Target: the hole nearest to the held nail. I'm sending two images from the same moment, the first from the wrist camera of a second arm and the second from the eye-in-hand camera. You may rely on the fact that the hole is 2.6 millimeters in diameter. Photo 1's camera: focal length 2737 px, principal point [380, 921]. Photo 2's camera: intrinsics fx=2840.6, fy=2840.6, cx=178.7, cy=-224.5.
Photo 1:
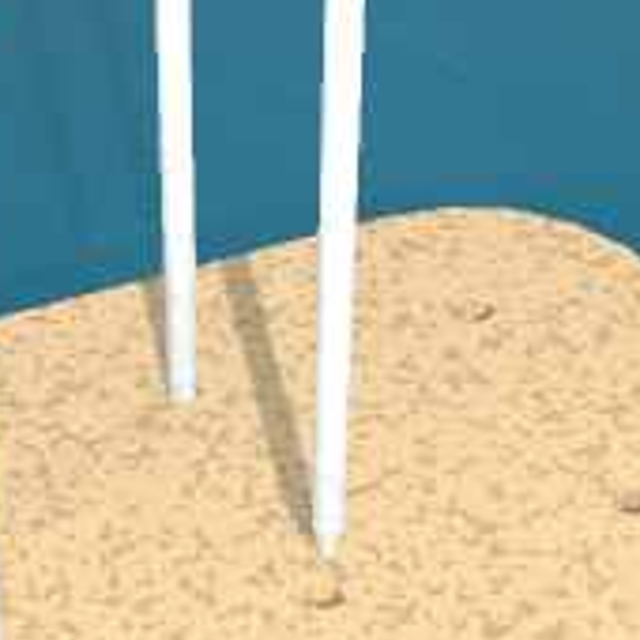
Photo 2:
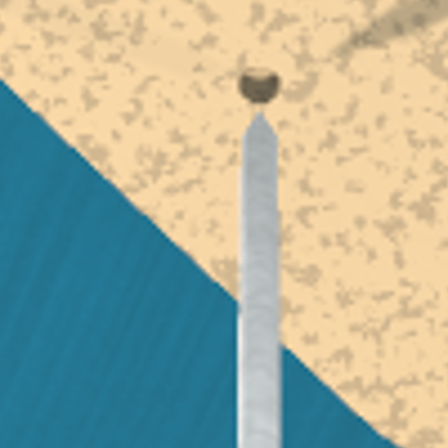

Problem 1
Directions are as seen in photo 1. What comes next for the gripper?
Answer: It's lined up and straight, so push it straight in.
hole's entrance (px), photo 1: [323, 595]
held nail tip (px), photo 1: [326, 557]
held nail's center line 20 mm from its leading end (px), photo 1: [334, 307]
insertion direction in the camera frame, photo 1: [-0.03, 0.65, 0.75]
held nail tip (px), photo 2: [259, 114]
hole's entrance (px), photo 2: [259, 85]
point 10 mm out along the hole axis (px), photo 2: [259, 169]
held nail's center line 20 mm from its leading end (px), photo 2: [259, 302]
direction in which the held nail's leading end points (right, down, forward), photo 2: [0.03, -0.38, 0.92]
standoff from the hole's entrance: 3.4 mm
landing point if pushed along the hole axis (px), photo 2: [259, 86]
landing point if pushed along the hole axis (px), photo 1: [325, 595]
